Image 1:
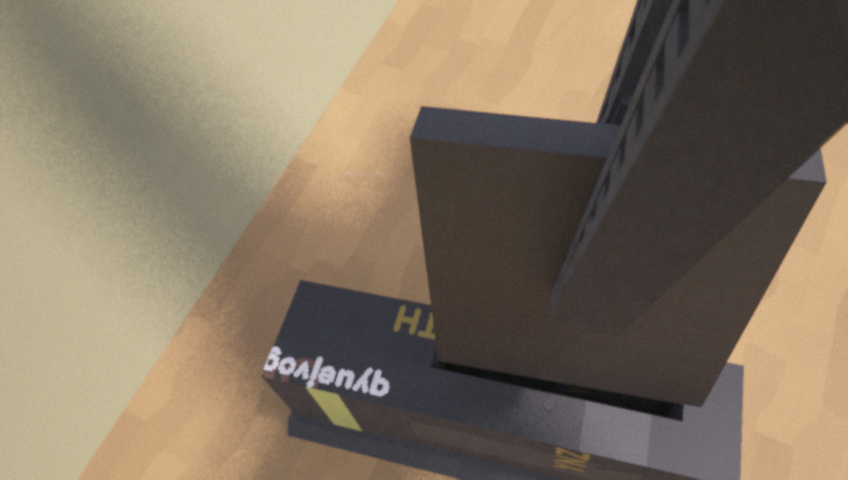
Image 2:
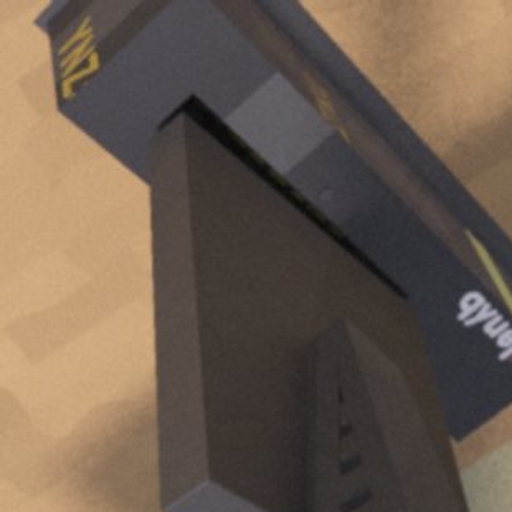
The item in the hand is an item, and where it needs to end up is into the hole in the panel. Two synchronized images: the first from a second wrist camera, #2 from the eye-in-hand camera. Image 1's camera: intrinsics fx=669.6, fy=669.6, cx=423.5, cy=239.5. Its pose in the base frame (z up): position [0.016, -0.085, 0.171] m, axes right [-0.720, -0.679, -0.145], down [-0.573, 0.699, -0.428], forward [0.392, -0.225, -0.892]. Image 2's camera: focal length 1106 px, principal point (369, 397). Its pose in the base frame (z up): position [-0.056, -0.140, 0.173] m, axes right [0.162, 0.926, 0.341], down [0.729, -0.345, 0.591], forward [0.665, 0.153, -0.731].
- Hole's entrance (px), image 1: (553, 377)
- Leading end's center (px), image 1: (566, 369)
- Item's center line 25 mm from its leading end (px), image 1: (578, 299)
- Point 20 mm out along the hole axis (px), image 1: (558, 339)
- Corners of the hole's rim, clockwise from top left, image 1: (438, 337), (685, 387), (682, 421), (430, 367)
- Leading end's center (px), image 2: (294, 233)
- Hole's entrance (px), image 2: (295, 219)
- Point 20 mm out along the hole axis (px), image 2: (324, 298)
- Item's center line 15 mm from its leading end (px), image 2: (306, 301)
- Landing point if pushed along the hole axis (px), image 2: (286, 211)
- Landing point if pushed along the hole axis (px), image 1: (564, 379)
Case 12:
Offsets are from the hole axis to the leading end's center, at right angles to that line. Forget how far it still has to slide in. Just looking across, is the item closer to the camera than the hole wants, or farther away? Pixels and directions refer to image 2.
closer
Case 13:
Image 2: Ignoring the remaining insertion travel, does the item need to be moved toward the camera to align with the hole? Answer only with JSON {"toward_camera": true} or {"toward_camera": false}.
{"toward_camera": false}
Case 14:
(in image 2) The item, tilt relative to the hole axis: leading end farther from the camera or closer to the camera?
Closer
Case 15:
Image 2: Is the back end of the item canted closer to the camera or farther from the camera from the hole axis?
Farther
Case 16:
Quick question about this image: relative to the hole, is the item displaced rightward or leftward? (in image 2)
It's displaced leftward.
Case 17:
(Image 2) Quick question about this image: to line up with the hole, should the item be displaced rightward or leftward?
It should be displaced rightward.
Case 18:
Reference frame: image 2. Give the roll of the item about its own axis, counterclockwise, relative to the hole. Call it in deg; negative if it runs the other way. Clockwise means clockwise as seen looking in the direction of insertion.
2.2
